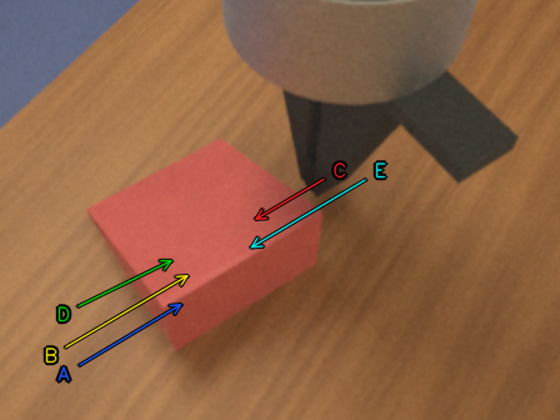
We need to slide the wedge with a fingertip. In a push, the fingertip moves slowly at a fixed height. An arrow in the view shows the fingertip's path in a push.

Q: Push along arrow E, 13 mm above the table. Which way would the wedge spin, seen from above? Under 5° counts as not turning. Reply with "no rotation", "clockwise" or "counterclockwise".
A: clockwise
